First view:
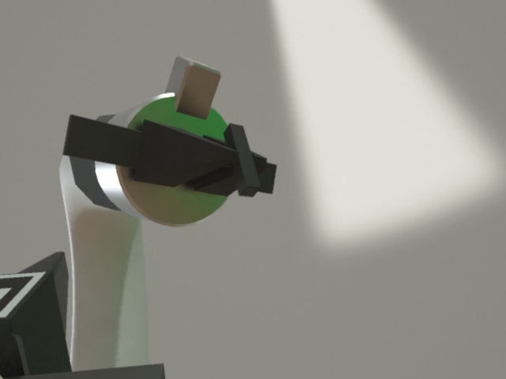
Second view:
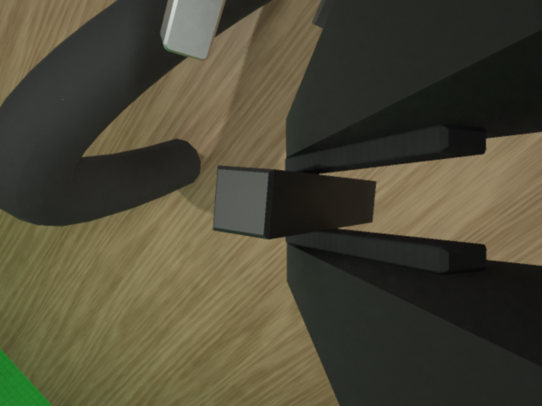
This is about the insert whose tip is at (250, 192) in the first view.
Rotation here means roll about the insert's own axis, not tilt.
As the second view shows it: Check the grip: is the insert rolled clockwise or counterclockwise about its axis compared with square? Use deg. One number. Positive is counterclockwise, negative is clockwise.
-6
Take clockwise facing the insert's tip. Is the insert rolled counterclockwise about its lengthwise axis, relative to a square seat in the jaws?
yes
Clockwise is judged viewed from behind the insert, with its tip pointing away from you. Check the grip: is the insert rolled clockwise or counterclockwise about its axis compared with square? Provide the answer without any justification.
clockwise
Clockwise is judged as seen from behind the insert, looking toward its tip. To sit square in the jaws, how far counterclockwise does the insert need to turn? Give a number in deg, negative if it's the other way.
6
